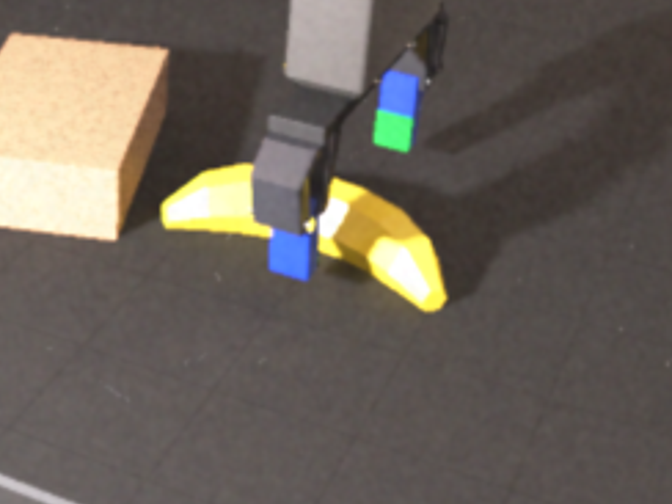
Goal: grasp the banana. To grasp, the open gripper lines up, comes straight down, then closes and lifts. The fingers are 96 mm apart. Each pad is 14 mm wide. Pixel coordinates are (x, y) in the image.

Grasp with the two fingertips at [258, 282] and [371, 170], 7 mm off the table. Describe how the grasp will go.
It's held firmly, and lifts cleanly.
